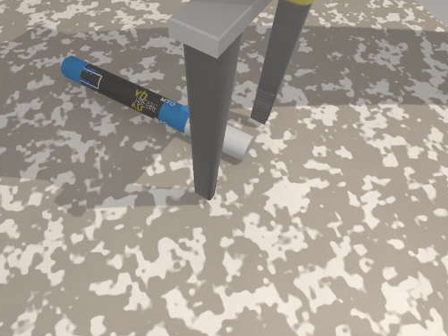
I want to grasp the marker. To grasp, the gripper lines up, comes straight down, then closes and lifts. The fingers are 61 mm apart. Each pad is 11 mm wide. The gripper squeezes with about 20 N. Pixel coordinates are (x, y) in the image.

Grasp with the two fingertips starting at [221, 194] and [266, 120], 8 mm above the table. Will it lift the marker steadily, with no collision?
Yes.
